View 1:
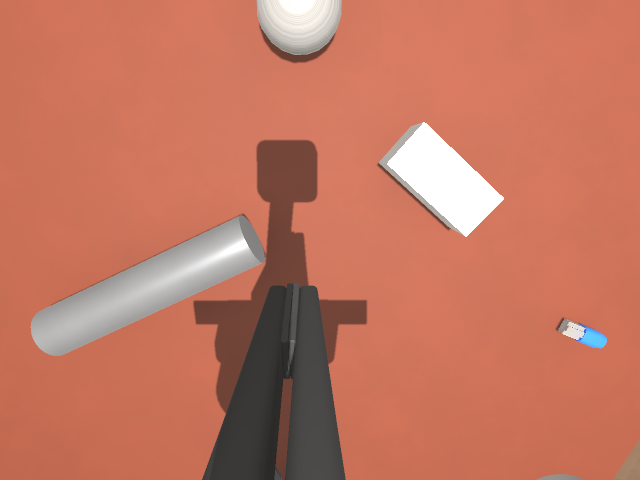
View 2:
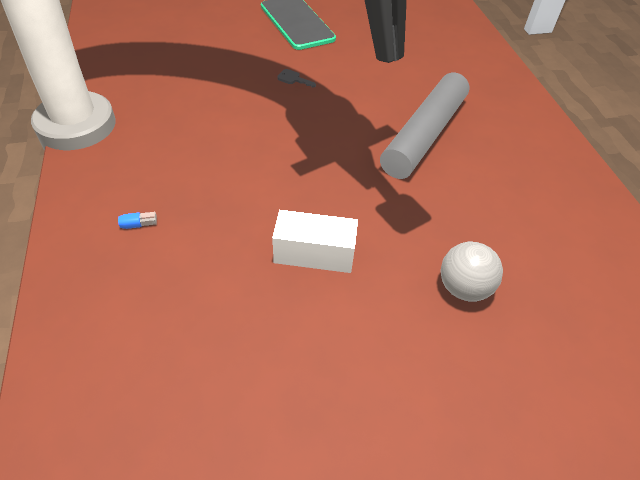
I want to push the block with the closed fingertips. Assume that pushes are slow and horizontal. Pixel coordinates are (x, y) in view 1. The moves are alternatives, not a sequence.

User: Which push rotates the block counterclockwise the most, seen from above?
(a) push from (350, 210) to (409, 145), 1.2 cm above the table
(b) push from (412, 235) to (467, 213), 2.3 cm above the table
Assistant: (b)

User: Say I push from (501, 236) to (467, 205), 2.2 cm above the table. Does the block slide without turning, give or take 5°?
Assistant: Yes

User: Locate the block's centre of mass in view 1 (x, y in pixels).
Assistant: (437, 179)

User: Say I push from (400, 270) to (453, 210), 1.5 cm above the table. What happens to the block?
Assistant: It slides, and turns counterclockwise by about 20° (seen from above).

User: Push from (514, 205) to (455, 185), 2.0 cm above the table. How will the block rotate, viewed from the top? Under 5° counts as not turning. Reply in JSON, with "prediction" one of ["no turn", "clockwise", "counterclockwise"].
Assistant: {"prediction": "no turn"}

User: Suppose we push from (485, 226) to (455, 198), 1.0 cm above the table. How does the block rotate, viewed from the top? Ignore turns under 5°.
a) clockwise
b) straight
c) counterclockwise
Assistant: b

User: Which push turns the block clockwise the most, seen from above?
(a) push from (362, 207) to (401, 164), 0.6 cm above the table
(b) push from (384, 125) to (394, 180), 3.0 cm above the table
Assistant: (a)
